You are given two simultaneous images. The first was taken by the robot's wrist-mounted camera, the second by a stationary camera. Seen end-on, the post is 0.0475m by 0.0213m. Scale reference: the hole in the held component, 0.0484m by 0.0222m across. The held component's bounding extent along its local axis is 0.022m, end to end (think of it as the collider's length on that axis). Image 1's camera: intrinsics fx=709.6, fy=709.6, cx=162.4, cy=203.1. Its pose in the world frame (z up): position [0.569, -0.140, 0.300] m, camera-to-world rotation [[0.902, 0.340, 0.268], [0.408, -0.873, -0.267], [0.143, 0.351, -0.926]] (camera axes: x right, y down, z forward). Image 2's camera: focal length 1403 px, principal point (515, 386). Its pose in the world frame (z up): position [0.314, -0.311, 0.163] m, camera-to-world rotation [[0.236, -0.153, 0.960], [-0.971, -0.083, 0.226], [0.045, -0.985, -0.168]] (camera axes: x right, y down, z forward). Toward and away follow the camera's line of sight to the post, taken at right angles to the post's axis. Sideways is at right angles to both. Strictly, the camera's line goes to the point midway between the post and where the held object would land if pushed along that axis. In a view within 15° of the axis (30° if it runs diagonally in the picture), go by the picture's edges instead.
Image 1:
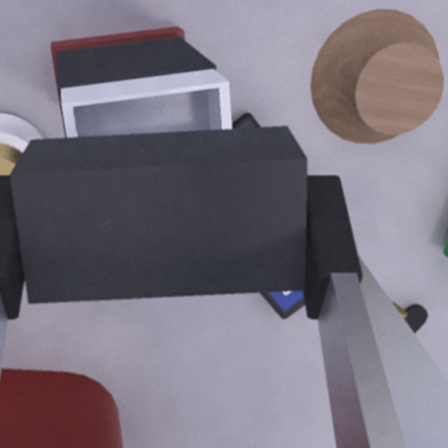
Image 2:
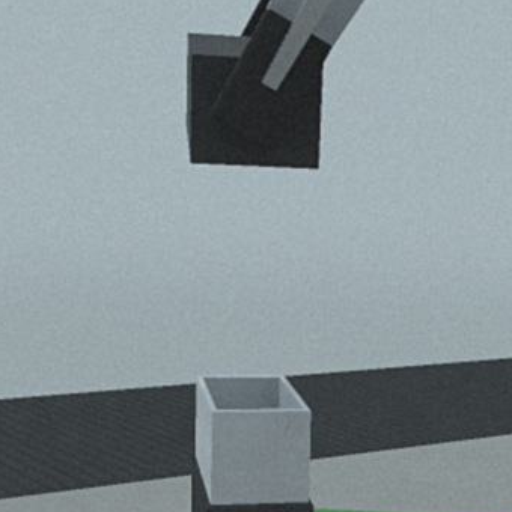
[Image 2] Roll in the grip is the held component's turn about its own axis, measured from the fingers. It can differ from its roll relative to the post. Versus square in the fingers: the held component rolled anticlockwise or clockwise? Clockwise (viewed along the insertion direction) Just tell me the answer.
Anticlockwise
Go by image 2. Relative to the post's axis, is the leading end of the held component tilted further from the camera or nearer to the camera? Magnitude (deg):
Further, 8 deg
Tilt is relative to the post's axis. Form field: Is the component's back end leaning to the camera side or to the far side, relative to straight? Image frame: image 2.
The back end leans 8° to the camera side.
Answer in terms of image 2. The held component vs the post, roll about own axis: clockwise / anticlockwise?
Clockwise
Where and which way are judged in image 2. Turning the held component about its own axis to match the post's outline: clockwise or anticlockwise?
Anticlockwise
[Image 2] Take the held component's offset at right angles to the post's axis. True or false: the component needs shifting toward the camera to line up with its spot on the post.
False
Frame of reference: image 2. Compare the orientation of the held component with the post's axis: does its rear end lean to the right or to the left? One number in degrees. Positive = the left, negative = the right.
-1
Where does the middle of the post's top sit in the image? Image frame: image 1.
(150, 129)
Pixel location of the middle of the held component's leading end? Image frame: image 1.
(162, 192)
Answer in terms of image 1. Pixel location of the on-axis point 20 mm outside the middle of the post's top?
(159, 148)
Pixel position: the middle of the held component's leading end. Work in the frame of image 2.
(248, 146)
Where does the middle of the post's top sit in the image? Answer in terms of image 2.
(250, 392)
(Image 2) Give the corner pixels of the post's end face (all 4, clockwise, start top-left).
(196, 375), (283, 375), (310, 411), (211, 412)
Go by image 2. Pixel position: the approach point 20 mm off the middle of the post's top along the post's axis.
(251, 306)
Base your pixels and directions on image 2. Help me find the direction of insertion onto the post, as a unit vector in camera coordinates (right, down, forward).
[-0.04, 0.98, 0.17]
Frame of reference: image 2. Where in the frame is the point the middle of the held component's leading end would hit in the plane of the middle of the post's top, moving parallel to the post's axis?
(245, 395)
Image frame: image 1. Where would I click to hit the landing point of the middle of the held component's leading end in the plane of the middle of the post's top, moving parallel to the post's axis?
(134, 125)
